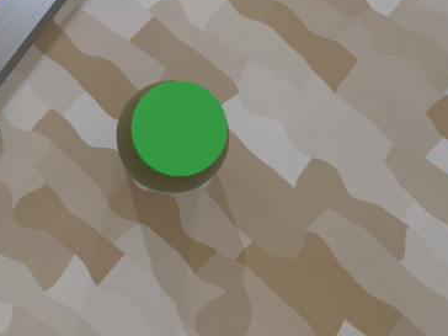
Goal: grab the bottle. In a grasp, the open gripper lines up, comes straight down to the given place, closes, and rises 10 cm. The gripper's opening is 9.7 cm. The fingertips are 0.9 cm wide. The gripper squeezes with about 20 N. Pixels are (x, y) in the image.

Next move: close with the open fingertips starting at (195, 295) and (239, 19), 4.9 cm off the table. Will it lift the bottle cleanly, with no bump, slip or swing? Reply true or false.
false
